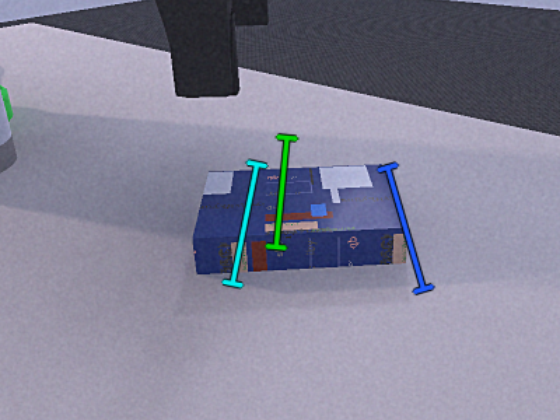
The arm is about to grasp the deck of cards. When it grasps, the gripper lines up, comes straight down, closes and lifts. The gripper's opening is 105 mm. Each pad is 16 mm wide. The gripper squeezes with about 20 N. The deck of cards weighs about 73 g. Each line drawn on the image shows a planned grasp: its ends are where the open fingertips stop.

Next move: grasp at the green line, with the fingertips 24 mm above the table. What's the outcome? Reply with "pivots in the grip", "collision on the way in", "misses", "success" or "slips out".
misses
